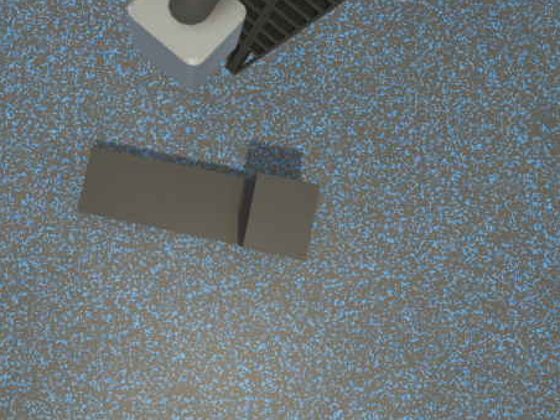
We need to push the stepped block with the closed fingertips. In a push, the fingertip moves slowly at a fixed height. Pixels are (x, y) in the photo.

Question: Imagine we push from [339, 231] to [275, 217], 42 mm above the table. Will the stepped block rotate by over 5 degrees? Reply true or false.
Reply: false
